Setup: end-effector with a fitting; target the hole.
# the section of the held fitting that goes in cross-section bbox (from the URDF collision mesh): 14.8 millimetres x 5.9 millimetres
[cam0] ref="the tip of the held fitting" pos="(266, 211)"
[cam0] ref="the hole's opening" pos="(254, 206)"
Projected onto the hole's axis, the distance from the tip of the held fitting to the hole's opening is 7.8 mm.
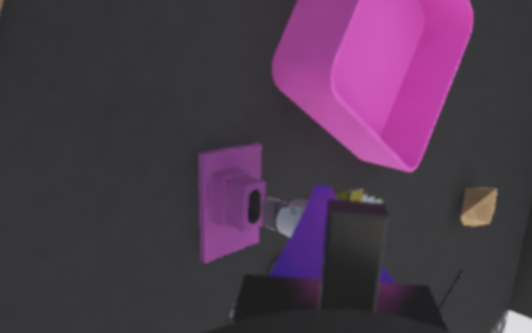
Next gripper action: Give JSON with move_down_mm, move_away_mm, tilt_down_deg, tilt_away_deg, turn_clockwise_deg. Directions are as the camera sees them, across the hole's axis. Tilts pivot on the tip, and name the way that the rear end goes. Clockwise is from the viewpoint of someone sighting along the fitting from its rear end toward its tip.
{"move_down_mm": 0.0, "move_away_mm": 0.0, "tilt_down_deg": 0, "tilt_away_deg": 0, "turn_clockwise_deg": 0}

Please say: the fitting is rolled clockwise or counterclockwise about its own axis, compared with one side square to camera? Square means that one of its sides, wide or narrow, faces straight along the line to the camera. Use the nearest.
counterclockwise
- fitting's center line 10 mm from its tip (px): (282, 217)
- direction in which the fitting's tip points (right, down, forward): [-0.78, -0.28, 0.56]
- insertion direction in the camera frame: [-0.78, -0.28, 0.56]
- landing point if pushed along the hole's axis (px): (254, 206)
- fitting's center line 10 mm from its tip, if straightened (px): (282, 217)
